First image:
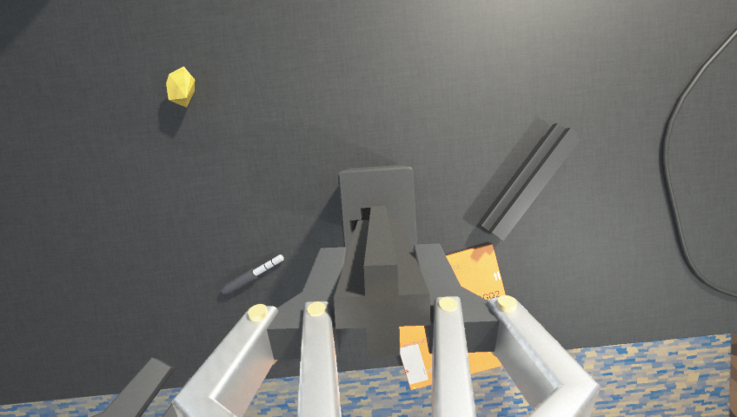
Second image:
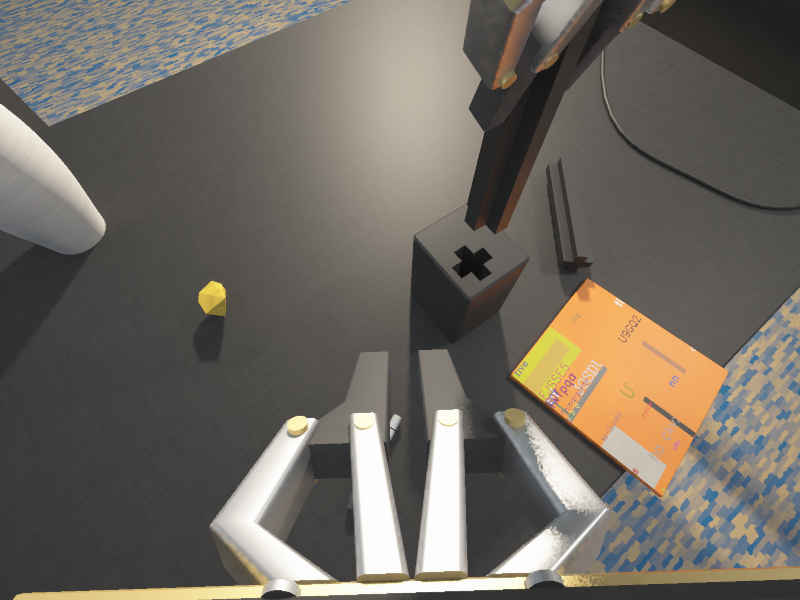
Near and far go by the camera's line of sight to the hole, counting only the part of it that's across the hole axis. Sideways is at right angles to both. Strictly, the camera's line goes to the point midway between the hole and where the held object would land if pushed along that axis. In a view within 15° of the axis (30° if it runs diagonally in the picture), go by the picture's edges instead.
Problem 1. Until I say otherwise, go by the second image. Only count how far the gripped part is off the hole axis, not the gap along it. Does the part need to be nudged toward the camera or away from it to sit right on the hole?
Toward it
